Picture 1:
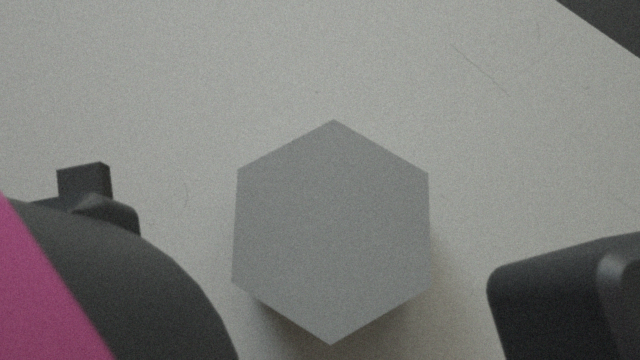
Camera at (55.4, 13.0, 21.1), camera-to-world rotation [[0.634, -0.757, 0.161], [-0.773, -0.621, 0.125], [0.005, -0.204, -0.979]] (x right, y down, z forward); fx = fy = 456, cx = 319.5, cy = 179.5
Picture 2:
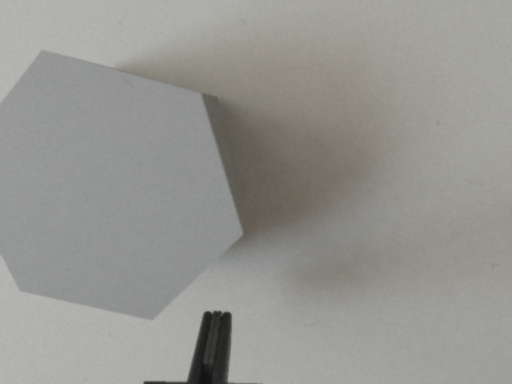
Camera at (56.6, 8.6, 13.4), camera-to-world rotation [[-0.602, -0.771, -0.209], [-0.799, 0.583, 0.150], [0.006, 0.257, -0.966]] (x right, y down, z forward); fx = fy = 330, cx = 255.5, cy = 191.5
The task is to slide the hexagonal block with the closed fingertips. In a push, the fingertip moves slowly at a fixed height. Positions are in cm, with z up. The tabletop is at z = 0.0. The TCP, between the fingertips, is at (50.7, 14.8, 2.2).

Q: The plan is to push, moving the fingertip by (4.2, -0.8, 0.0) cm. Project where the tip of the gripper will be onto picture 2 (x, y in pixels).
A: (161, 236)

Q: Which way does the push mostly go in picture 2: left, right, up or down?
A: up

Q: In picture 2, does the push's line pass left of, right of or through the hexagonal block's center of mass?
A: Through it

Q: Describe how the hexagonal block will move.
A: It slides along with almost no turn.
